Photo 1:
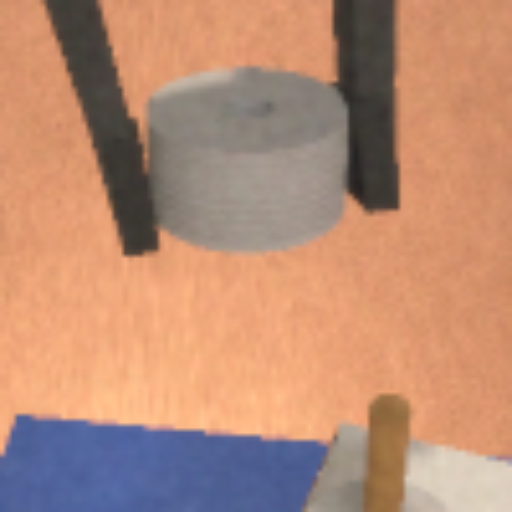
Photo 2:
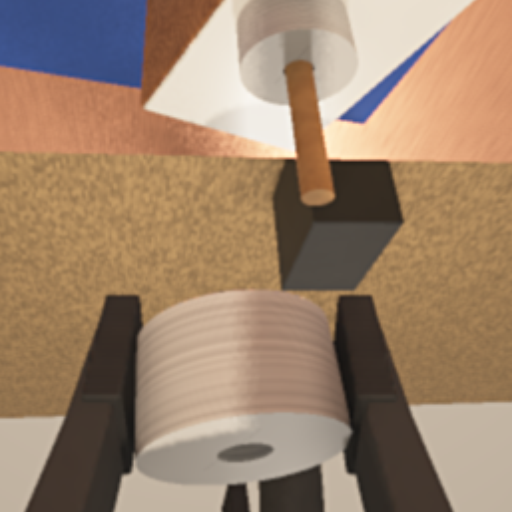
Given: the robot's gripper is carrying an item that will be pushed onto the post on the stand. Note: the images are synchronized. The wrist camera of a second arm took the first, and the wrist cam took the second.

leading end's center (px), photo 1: [247, 203]
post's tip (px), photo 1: [390, 409]
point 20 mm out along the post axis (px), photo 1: [394, 339]
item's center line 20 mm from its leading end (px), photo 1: [247, 109]
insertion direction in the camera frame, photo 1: [0.03, 0.68, 0.73]
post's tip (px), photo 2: [317, 197]
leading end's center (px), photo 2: [233, 336]
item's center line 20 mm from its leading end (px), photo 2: [245, 450]
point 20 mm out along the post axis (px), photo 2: [328, 269]
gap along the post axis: 41.0 mm
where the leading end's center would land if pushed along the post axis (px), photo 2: [225, 158]
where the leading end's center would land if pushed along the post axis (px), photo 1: [254, 354]

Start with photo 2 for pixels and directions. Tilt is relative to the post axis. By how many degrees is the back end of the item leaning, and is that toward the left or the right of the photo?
4°, toward the right.

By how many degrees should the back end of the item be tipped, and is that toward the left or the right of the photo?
4°, toward the left.

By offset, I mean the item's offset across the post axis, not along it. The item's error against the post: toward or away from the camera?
Toward

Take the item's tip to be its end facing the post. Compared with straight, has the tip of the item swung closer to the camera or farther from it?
farther

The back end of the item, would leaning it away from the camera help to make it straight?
Yes

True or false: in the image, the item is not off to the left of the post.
False
